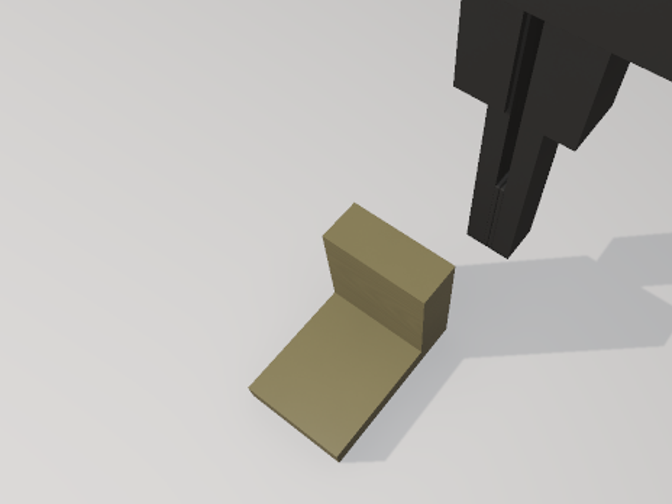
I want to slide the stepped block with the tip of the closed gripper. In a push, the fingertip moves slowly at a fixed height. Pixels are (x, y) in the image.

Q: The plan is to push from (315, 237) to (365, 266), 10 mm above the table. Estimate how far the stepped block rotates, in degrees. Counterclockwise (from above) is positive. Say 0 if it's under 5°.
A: -13
